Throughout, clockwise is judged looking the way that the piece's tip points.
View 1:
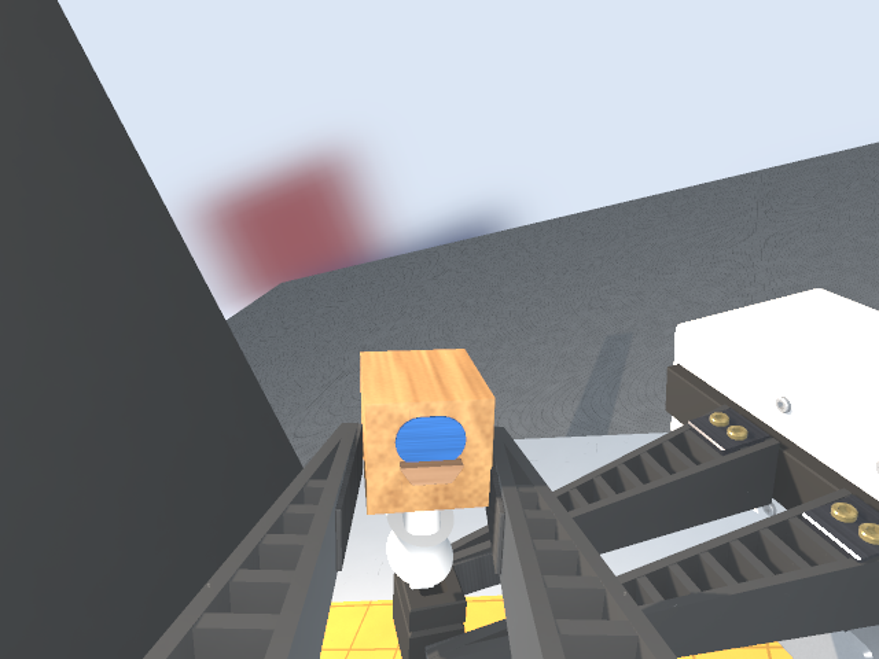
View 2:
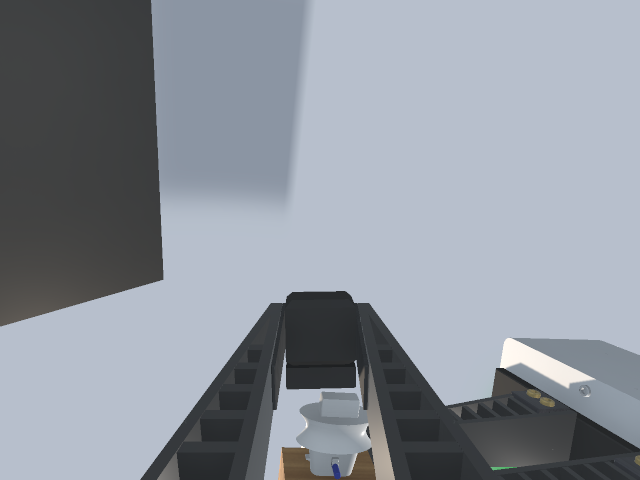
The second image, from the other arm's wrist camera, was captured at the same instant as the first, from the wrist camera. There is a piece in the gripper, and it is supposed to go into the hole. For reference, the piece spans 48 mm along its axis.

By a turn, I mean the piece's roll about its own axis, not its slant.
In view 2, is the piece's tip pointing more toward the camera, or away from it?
toward
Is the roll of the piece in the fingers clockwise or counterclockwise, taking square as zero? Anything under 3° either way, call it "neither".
counterclockwise
